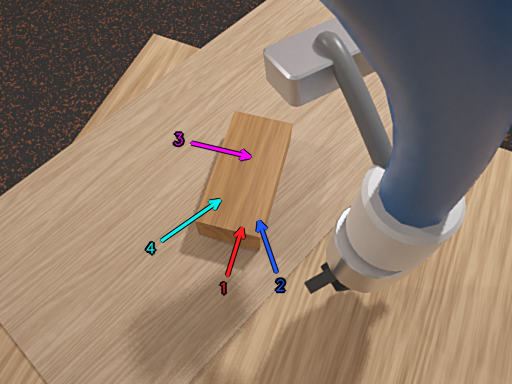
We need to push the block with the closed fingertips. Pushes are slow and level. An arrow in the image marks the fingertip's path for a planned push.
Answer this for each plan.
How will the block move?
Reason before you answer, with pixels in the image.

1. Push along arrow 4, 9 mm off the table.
Center of mass: (246, 177)
Path: (162, 240) to (219, 200)
The line of the push goes through the center of mass.
The fingertip meets that side 54° from head-on, so it slides along it, and the force ends up right of the center of mass.
That turns it counterclockwise.
Answer: It slides, and turns counterclockwise by about 10° (seen from above).
